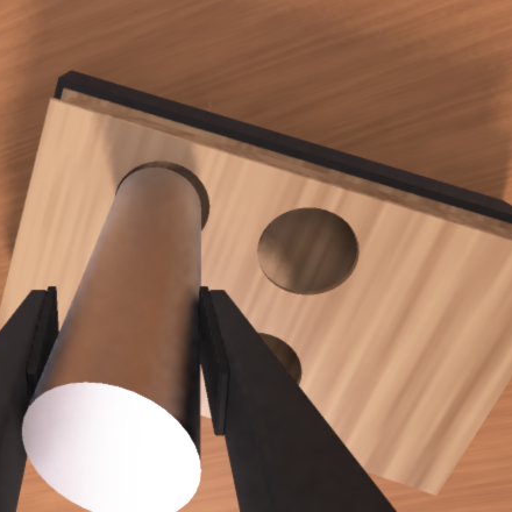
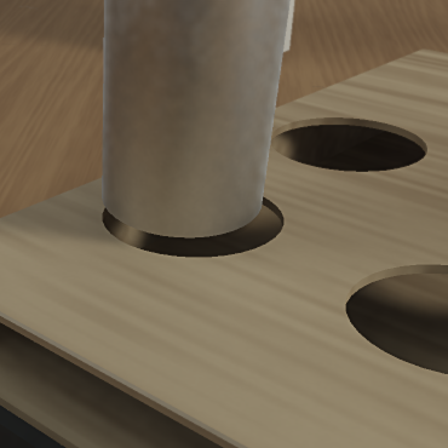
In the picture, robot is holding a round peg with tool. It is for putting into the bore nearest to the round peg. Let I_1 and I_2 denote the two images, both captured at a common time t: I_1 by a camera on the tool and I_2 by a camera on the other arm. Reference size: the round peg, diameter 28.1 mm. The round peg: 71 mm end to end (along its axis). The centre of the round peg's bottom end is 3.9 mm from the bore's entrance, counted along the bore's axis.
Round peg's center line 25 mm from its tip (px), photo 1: [147, 257]

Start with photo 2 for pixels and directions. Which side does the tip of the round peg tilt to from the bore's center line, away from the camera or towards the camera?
Away

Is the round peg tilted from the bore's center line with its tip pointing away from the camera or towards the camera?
Away
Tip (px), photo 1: [157, 206]
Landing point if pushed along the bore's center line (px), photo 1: [157, 201]
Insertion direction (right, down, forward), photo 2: [0.02, 0.83, 0.56]
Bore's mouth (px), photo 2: [192, 216]
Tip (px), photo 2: [181, 196]
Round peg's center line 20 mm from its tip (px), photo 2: [189, 85]
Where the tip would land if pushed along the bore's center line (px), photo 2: [180, 216]

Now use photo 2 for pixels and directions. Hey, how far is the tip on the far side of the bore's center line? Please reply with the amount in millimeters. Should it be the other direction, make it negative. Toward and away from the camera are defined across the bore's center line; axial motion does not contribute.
0
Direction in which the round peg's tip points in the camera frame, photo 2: [0.00, 0.78, 0.63]
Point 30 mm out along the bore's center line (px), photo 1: [158, 261]
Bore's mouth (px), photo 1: [161, 206]

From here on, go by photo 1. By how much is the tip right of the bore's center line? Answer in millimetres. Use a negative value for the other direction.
-1

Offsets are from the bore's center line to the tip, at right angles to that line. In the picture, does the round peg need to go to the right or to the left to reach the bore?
It needs to go to the right.
